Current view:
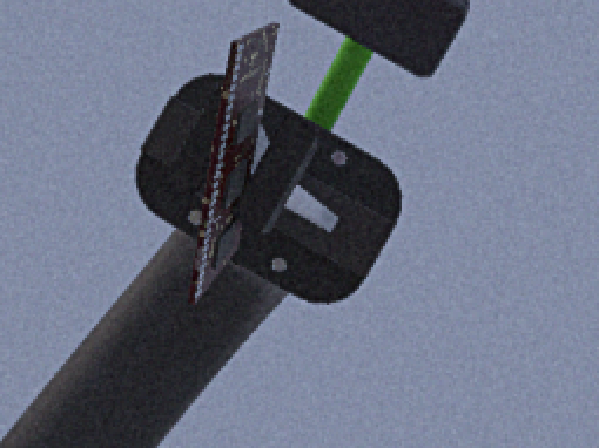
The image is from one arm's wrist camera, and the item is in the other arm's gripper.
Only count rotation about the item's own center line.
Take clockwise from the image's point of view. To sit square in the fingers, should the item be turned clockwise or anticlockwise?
clockwise
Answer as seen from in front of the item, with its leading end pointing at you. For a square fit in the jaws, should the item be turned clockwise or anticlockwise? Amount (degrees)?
clockwise, 17°
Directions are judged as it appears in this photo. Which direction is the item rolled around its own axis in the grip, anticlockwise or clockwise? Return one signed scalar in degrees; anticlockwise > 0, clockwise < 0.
+17
